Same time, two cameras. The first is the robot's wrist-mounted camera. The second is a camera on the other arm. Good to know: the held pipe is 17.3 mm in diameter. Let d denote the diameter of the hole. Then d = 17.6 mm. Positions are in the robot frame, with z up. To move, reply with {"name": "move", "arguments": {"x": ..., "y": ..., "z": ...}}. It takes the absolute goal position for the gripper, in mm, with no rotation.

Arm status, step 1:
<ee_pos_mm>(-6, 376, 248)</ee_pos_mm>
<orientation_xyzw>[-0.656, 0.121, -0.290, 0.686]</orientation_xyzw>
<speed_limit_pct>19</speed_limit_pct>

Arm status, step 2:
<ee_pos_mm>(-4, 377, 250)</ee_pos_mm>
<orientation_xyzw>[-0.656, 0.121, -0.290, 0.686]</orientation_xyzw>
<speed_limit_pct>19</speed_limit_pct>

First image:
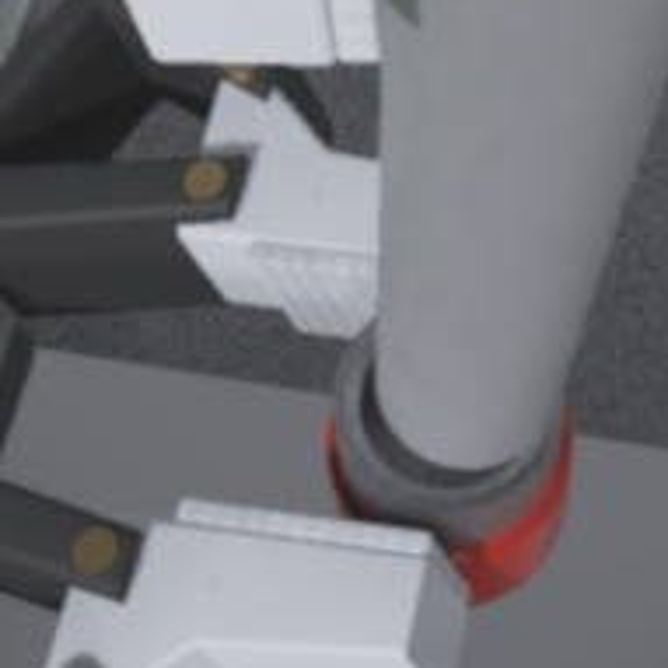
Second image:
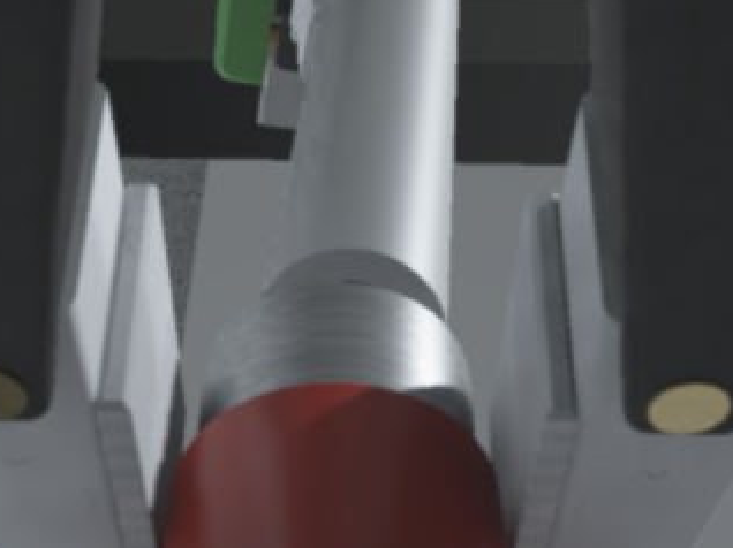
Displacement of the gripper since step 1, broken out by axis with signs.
(2, 1, 2)
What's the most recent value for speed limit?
19%
